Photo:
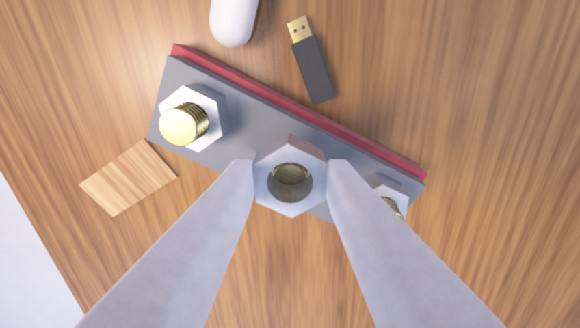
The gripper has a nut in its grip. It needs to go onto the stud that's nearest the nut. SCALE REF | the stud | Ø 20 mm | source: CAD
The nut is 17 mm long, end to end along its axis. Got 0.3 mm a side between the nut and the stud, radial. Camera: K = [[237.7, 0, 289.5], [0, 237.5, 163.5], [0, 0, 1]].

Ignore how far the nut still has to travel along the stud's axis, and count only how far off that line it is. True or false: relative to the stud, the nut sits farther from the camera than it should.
False
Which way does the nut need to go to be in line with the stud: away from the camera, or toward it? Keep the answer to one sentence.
It needs to go away from the camera.
